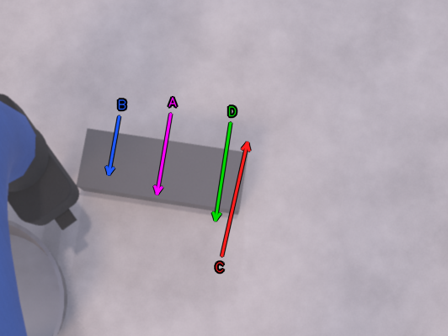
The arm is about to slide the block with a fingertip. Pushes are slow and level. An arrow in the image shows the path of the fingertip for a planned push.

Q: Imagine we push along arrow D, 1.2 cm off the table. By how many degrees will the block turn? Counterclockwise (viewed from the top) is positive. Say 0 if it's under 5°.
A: -39
